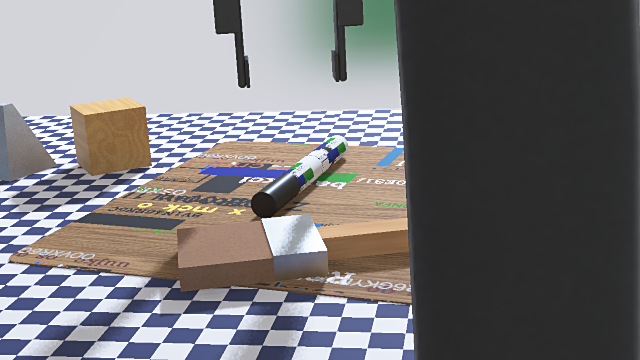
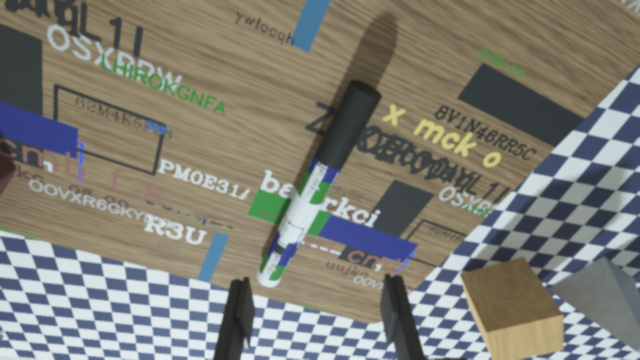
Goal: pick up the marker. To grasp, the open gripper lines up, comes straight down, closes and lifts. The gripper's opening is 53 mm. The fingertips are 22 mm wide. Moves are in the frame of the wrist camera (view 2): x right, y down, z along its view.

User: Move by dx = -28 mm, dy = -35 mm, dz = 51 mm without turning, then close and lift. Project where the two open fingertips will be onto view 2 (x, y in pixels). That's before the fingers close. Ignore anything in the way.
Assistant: (221, 200) and (315, 198)

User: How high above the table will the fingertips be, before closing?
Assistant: 5 mm

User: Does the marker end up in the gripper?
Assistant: No.

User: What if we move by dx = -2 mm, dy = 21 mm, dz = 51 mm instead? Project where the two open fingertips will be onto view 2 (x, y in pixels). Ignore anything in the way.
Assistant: (267, 299) and (360, 297)

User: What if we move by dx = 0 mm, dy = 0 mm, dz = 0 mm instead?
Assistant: (252, 292) and (381, 289)

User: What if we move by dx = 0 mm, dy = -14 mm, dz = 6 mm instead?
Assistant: (255, 254) and (379, 251)

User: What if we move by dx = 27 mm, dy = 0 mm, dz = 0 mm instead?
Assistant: (318, 293) and (446, 290)

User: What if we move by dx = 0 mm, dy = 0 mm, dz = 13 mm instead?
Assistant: (257, 283) and (375, 280)

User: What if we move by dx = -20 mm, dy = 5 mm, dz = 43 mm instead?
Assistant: (231, 276) and (329, 273)
